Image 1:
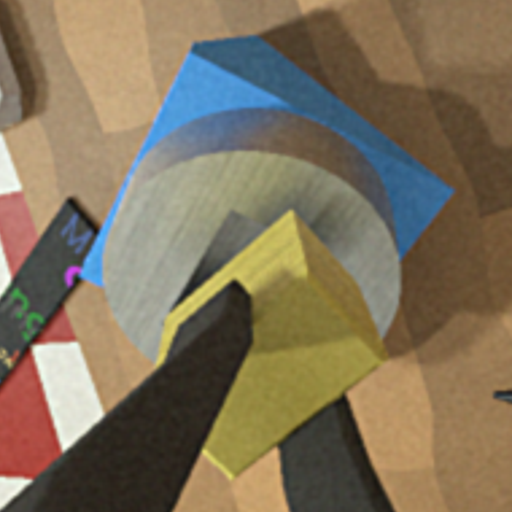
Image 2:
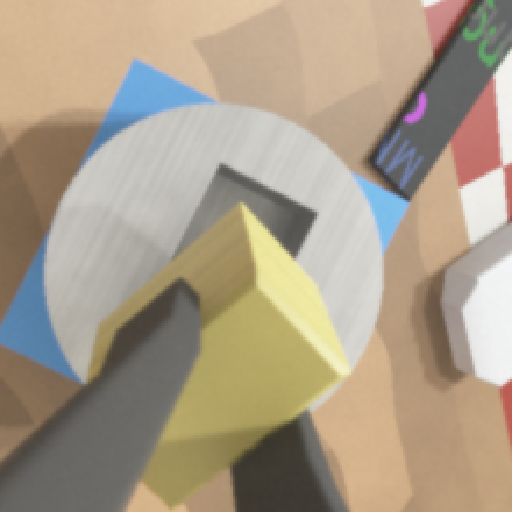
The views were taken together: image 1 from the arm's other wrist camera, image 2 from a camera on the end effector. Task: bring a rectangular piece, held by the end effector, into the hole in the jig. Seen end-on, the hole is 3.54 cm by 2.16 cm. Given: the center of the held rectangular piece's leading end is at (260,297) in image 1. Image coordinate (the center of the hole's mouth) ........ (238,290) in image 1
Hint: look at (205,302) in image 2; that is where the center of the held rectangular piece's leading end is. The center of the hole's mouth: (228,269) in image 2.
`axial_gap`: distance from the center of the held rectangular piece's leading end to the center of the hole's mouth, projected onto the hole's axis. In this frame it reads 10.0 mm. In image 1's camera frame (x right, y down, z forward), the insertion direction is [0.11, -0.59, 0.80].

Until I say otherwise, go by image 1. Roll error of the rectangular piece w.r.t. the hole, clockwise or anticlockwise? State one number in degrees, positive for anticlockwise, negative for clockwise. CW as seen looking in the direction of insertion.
-20

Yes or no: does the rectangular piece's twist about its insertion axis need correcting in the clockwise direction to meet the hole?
No

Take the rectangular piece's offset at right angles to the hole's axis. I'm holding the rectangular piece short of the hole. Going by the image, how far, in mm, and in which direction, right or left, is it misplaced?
5.0 mm, right

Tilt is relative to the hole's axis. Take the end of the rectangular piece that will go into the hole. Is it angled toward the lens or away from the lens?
Away from the lens

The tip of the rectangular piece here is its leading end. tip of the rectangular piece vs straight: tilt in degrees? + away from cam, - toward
+16°

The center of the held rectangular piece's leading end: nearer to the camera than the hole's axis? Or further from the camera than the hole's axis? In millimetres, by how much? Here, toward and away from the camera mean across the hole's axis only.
Nearer, 6.1 mm

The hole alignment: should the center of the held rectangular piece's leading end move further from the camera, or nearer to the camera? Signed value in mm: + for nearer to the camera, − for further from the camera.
-6.1
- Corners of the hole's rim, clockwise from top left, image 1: (230,209), (320,253), (244,361), (161,324)
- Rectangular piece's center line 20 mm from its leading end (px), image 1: (263,334)
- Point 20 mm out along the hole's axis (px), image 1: (229,347)
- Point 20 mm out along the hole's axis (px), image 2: (244,274)
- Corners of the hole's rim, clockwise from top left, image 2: (220,161), (318,213), (235,375), (137,326)
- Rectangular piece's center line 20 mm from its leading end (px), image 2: (209,345)
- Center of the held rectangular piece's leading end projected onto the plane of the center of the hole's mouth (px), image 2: (199,298)
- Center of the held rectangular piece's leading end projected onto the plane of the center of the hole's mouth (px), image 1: (263,270)
